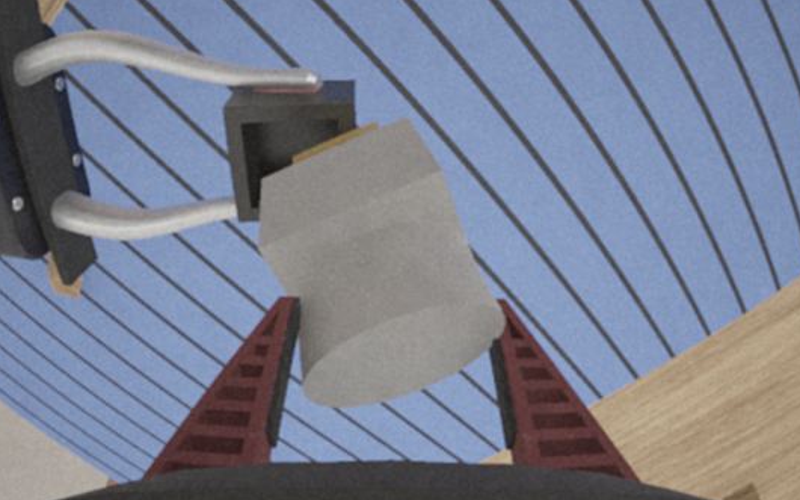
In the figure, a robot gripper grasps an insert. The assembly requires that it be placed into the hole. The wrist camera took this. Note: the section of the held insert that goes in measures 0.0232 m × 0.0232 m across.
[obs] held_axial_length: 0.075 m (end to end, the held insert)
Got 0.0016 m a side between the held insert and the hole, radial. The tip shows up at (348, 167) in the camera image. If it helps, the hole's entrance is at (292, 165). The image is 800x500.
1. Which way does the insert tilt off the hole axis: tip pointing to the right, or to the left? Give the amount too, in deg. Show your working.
Tip at (348, 167)
50 mm back along its center line: (377, 270)
If it were straight, that would be at (347, 273)
The difference has a component of 29.4 px to the right
At about 5.12 px/mm, that's 29.4 / 5.12 = 5.7 mm
Its back end leans asin(5.7 / 50) = 7° that way, so its tip points to the left
So: Left, 7°
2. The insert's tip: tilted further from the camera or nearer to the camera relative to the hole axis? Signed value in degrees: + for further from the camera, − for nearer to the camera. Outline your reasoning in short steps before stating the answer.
Tip at (348, 167)
50 mm back along its center line: (377, 270)
If it were straight, that would be at (347, 273)
The difference has a component of 5.3 px nearer to the camera
At about 4.24 px/mm, that's 5.3 / 4.24 = 1.2 mm
Its back end leans asin(1.2 / 50) = 1° that way, so its tip points further from the camera
So: 1
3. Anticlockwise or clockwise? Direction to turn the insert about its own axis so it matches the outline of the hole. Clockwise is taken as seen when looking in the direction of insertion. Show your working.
Across its tip, its midline runs from (319, 179) to (378, 154)
Matched to the hole, that would run from (316, 169) to (380, 164)
So it's rolled about 21° anticlockwise
So: Clockwise
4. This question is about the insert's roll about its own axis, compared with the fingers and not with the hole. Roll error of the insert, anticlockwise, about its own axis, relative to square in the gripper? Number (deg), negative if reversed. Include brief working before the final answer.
Across its tip, its midline runs from (319, 179) to (378, 154)
Square in the fingers, that would run from (316, 169) to (380, 164)
So it's rolled about 21° anticlockwise
So: 21
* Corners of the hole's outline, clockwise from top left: (240, 123), (338, 118), (341, 205), (251, 208)
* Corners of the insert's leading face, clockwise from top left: (306, 153), (366, 127), (389, 180), (332, 204)
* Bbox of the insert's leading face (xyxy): [306, 127, 389, 204]
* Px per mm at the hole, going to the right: 3.6
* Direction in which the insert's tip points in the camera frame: [-0.21, -0.59, 0.78]
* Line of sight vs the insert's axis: 24°
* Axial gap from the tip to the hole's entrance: 2.6 mm
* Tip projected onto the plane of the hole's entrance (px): (348, 163)
